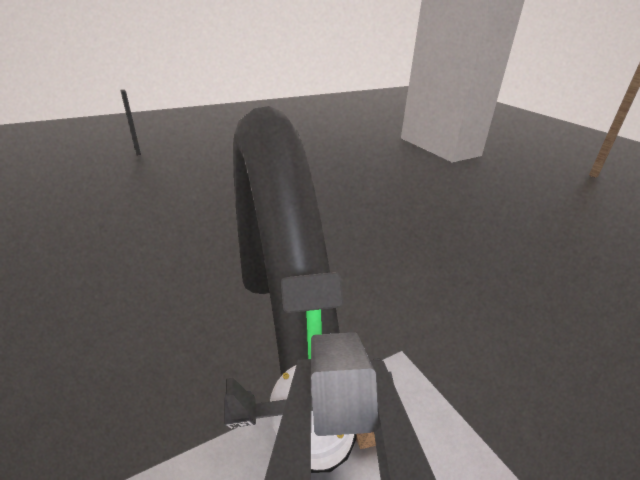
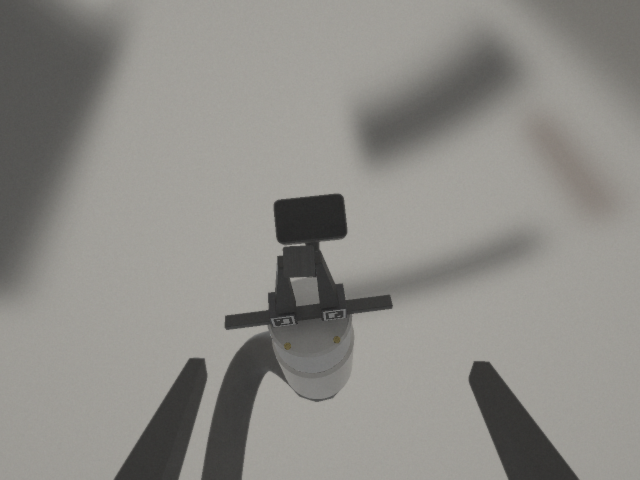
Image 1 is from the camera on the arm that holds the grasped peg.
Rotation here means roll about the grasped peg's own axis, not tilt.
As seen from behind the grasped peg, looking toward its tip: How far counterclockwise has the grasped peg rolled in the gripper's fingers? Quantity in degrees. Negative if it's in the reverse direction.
4.3

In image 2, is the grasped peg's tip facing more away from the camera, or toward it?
Toward
